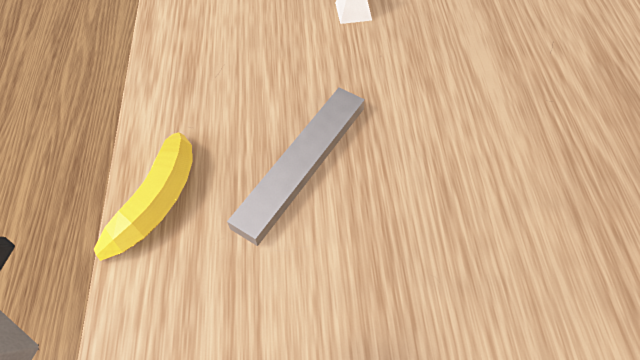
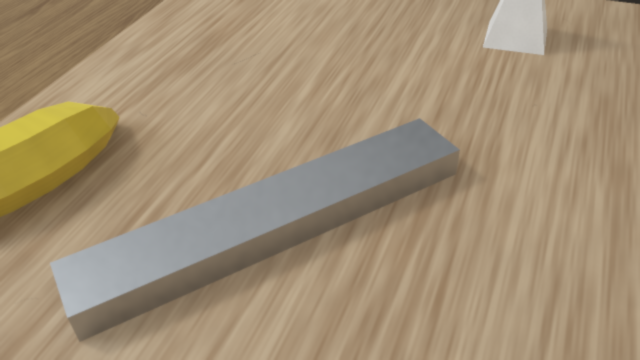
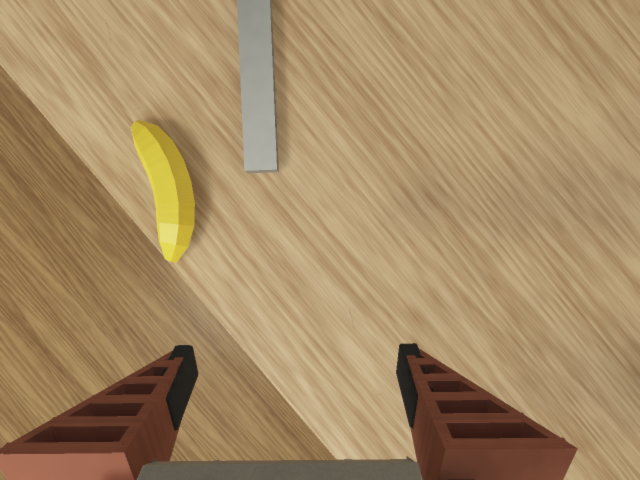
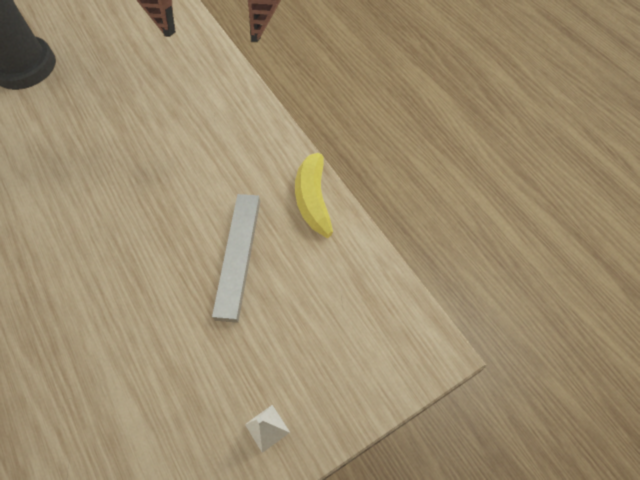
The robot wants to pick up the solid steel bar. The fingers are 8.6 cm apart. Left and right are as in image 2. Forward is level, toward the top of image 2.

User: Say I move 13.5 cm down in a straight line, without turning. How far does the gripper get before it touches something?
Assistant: All the way
